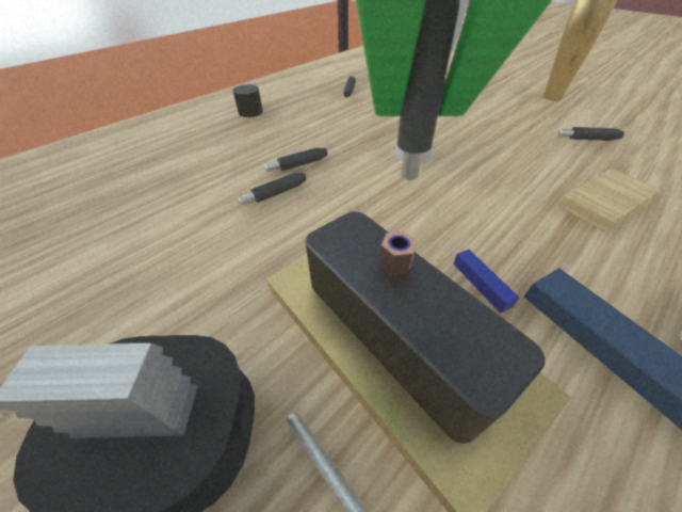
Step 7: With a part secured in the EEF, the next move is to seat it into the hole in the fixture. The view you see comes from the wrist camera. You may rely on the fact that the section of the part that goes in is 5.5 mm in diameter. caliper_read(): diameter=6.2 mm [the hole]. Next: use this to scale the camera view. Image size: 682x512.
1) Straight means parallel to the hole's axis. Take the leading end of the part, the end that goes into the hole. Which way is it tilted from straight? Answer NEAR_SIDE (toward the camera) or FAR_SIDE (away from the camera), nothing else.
FAR_SIDE

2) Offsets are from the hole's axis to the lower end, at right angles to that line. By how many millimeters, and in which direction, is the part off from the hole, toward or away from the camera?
3.7 mm away from the camera

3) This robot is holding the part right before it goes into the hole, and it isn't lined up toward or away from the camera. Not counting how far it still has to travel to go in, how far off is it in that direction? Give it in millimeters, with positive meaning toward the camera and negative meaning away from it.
-3.7 mm
